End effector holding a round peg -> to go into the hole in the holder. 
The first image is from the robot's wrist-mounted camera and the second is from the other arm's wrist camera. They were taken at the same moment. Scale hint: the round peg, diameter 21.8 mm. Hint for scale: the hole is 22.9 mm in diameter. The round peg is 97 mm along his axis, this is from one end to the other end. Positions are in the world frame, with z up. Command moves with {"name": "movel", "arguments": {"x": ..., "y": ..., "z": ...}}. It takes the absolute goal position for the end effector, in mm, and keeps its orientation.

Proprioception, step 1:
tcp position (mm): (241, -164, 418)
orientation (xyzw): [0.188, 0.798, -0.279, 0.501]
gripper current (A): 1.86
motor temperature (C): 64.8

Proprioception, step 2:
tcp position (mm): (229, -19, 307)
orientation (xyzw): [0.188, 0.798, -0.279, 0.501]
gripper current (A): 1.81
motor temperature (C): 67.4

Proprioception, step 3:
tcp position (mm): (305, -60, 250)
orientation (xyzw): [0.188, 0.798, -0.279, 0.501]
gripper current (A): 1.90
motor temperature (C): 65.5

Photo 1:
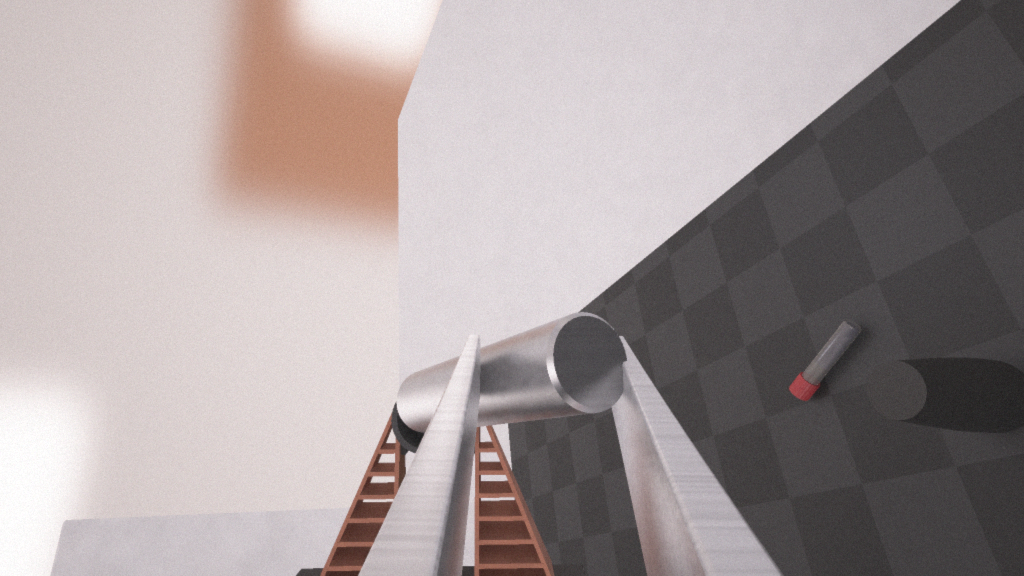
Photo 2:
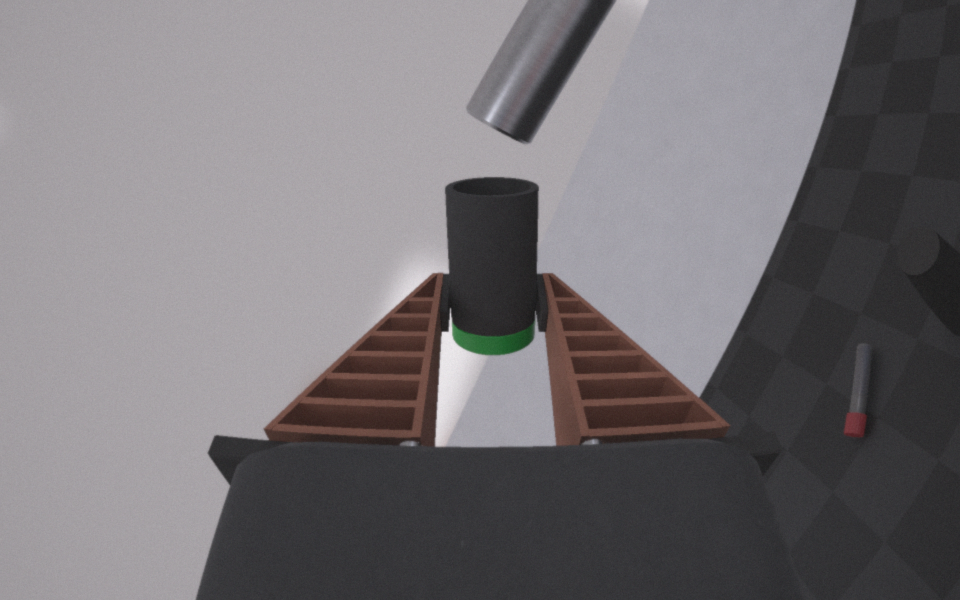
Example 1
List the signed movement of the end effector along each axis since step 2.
(76, -41, -57)
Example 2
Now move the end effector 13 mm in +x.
{"name": "movel", "arguments": {"x": 318, "y": -60, "z": 250}}
